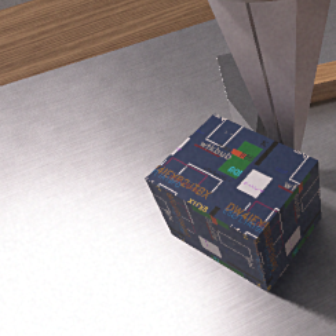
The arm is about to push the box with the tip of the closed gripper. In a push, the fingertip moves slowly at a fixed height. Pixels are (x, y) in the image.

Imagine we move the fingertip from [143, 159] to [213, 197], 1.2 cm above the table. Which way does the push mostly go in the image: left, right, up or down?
right

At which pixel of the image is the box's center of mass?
[240, 199]

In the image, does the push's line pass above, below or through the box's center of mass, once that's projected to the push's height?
Through it

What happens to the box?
It slides along with almost no turn.
